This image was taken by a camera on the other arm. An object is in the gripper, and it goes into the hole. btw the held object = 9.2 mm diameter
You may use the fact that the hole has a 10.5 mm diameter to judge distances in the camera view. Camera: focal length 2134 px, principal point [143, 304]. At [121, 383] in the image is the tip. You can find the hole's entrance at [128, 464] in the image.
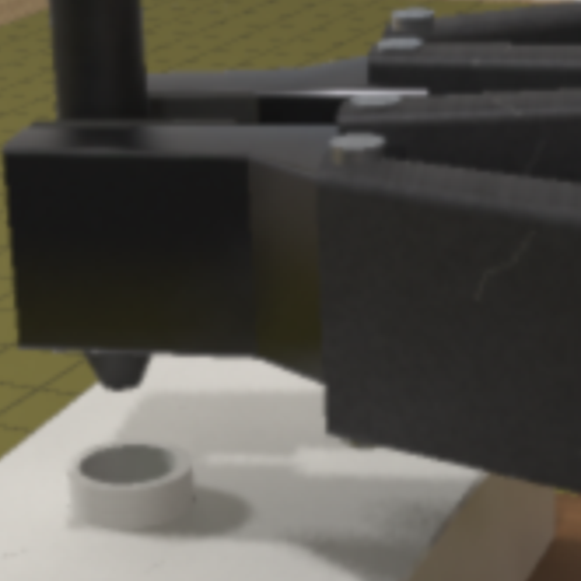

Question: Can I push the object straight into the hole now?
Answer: Yes. It's lined up and straight, so guide it straight in.
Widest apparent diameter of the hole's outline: 100 px
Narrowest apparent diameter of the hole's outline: 39 px
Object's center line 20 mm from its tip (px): [108, 197]
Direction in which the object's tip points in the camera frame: [0.06, 0.95, 0.32]
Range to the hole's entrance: 22.4 cm
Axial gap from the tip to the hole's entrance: 9.0 mm
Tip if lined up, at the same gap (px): [123, 384]
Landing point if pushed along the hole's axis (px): [127, 463]
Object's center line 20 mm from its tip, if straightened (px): [108, 197]
